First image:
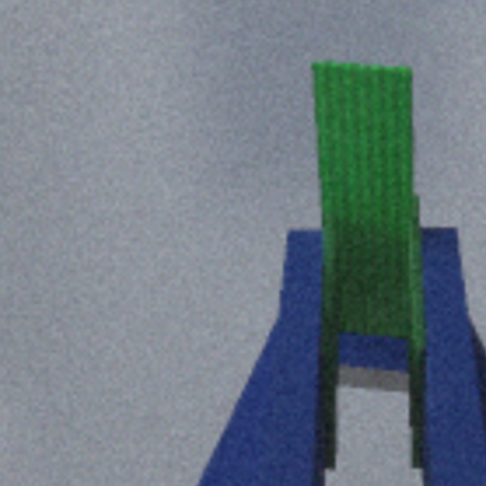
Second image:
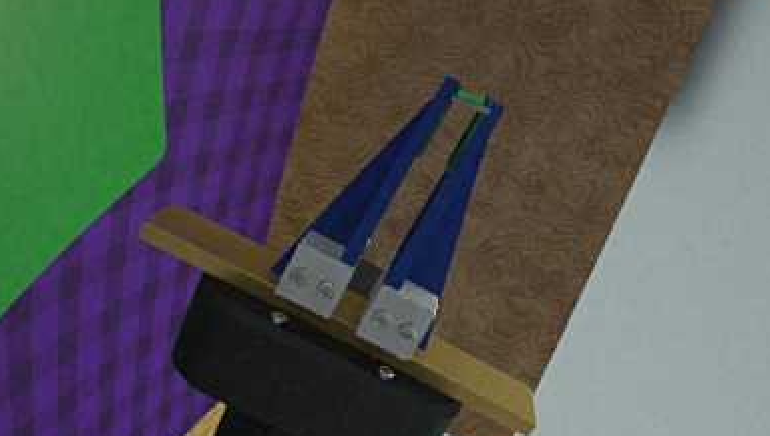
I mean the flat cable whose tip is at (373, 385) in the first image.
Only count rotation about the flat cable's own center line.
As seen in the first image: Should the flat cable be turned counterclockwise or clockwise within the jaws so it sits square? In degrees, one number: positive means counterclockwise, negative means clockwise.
10
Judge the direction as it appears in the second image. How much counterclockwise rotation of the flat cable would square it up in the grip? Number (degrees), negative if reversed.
-10
